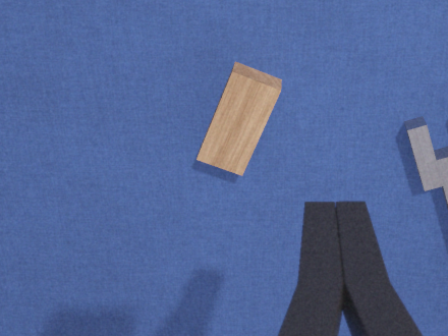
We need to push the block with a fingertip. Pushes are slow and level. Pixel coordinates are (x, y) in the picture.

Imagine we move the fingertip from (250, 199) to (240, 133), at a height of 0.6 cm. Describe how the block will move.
It slides along with almost no turn.

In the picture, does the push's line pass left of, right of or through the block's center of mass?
Through it

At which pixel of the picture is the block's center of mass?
(238, 119)

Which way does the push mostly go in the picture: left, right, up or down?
up
